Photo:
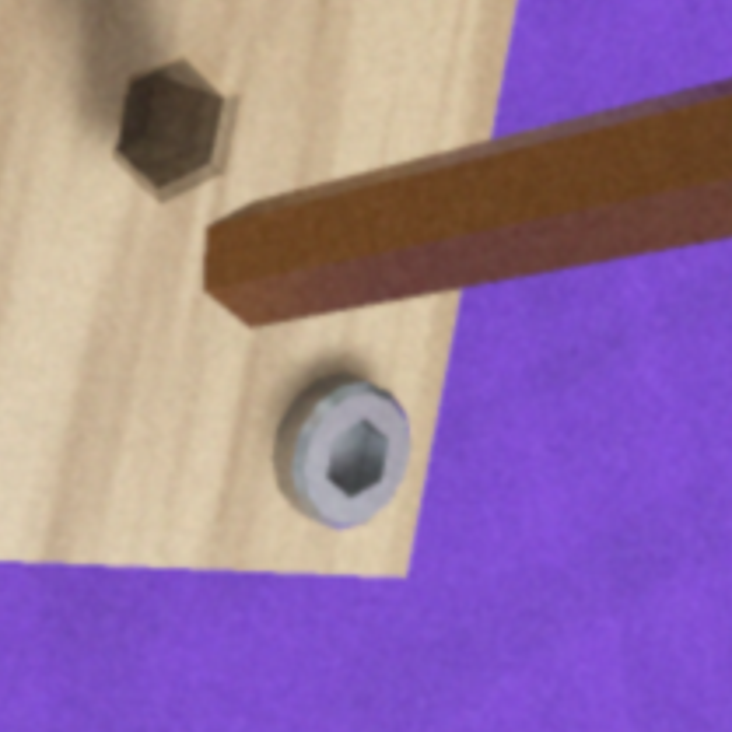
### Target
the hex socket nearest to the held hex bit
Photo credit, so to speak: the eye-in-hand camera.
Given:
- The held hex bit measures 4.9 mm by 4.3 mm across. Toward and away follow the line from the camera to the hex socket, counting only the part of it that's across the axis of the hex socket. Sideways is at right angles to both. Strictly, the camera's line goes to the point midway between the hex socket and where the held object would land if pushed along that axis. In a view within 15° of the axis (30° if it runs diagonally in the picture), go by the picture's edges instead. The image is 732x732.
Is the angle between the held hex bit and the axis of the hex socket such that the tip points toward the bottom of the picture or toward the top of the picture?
Down
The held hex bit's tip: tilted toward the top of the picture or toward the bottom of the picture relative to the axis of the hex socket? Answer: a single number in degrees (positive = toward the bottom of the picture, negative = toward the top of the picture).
18
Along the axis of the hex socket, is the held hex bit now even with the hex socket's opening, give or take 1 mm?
No
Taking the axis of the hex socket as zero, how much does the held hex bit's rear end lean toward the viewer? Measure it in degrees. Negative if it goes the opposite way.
9
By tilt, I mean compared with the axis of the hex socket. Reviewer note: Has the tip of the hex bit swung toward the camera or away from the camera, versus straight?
The tip has swung 9° away from the camera.
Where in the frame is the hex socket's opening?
x=176, y=125
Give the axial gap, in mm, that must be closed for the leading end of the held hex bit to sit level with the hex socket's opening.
7 mm
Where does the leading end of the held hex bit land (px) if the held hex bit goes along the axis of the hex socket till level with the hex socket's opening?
x=153, y=225
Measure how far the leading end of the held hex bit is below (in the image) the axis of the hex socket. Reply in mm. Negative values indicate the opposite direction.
4
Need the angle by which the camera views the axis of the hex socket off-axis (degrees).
34
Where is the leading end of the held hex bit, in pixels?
x=247, y=265
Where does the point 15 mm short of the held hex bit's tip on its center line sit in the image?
x=466, y=216
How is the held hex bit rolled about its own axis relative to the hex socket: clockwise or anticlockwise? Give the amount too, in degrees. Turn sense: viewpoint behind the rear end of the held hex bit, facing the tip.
0 degrees
